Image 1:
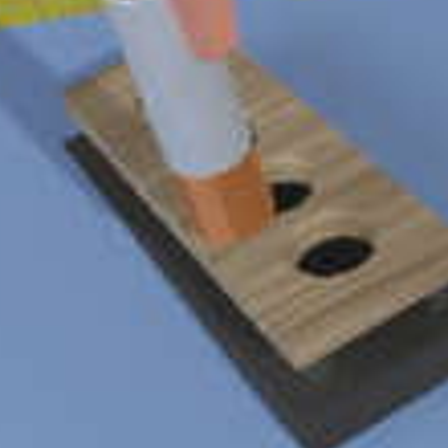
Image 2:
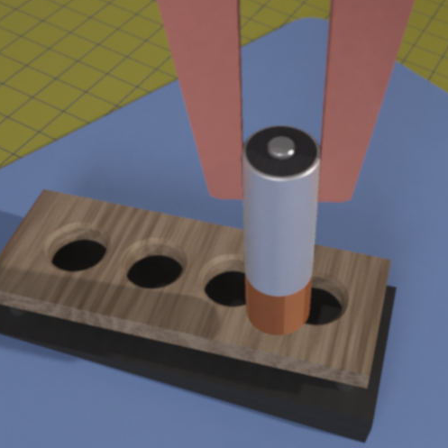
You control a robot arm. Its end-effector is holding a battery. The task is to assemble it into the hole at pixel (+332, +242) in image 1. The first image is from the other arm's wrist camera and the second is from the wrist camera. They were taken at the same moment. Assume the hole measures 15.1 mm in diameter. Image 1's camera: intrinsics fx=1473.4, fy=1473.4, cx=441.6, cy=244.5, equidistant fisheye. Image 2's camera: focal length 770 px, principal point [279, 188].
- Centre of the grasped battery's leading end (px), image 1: [233, 216]

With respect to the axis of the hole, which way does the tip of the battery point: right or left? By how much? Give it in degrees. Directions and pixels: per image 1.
Right, 3°

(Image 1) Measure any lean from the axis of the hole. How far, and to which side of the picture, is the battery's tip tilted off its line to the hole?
3° to the right
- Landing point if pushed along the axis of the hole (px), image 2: [276, 336]
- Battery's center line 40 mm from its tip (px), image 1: [164, 25]

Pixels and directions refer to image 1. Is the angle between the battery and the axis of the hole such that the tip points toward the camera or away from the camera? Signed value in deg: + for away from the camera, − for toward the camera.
1
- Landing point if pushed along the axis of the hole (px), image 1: [247, 261]
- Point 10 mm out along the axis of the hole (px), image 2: [316, 271]
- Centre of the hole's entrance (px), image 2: [314, 297]

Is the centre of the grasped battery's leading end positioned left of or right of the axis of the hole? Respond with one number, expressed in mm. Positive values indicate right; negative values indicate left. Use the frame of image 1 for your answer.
-15.0

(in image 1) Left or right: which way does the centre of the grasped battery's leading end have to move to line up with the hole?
Right
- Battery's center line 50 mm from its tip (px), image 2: [281, 150]
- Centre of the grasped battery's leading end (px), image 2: [277, 309]
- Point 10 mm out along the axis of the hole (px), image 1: [321, 198]
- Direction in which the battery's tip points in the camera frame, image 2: [-0.01, 0.68, 0.73]
